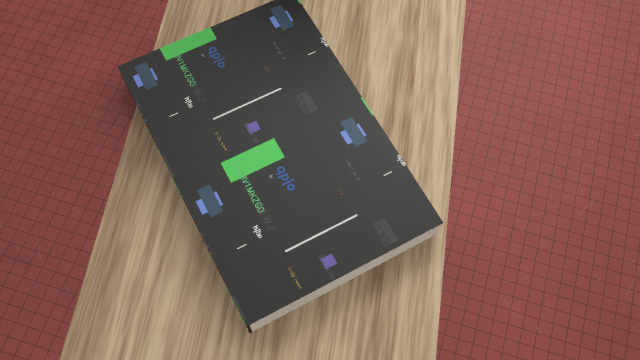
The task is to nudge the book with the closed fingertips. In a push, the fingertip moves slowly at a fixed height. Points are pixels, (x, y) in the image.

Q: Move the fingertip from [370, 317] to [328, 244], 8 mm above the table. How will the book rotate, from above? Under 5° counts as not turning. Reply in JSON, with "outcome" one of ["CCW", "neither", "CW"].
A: {"outcome": "neither"}
